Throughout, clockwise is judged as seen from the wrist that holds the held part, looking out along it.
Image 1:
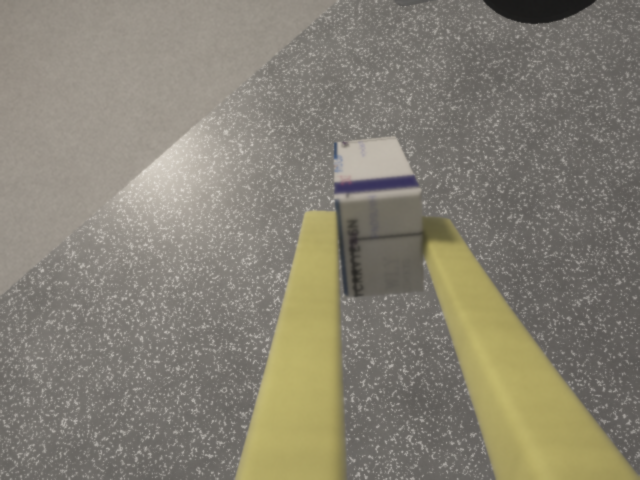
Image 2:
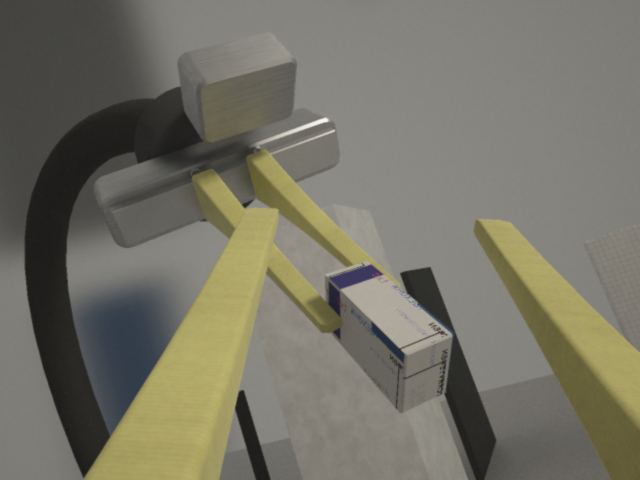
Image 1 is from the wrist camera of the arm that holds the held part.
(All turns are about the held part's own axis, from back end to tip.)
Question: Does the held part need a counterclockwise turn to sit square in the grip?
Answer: no

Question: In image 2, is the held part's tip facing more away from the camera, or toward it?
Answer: toward

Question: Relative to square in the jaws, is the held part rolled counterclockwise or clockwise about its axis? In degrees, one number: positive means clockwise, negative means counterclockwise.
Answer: -9
